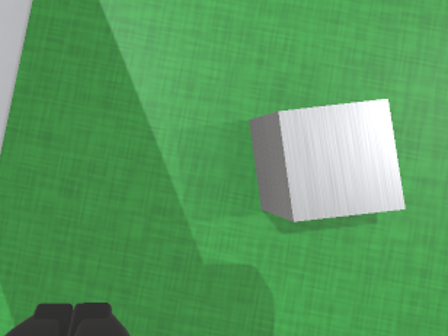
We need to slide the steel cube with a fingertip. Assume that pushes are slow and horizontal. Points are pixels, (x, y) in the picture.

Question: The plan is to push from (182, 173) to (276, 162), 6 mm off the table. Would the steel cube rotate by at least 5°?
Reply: No.
